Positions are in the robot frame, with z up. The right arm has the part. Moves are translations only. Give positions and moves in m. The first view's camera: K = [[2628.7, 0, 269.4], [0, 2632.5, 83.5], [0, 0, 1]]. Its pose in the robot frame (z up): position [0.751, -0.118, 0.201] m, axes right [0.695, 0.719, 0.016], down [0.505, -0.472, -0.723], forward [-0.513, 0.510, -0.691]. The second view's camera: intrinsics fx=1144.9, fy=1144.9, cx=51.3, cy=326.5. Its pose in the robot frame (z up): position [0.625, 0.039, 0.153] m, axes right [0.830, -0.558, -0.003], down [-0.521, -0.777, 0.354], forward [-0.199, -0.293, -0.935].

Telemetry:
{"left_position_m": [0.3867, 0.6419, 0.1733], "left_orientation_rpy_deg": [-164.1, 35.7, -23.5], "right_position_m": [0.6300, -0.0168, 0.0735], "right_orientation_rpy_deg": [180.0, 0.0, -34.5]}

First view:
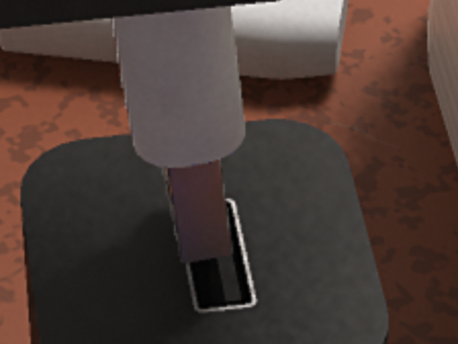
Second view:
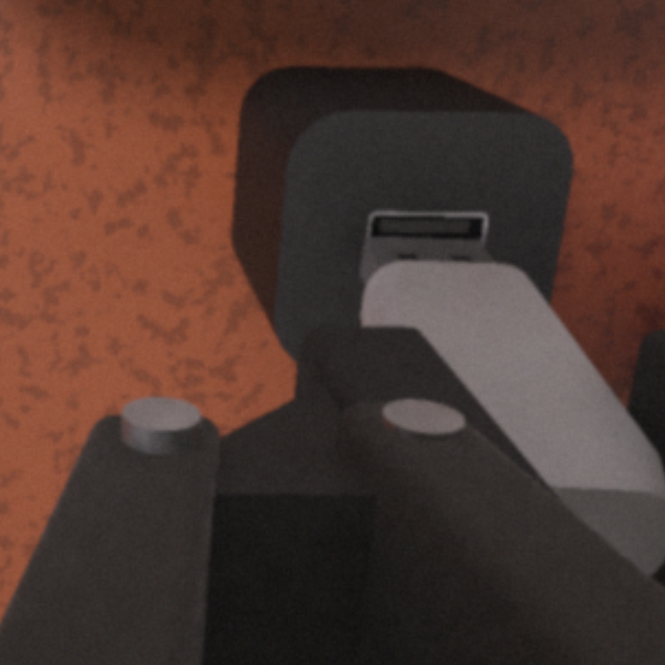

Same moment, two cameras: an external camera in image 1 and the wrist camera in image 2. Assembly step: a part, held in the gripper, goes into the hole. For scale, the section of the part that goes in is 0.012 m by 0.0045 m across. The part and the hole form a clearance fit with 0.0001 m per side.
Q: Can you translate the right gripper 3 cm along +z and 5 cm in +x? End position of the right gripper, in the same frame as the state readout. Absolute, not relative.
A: [0.6800, -0.0168, 0.1035]
